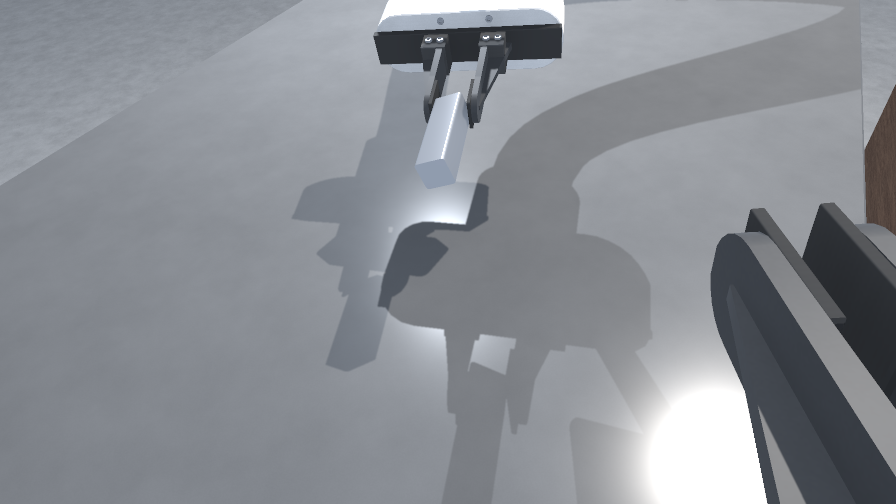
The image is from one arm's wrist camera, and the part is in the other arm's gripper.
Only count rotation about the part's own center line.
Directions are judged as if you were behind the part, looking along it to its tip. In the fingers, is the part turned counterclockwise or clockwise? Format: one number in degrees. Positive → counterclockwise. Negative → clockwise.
-16
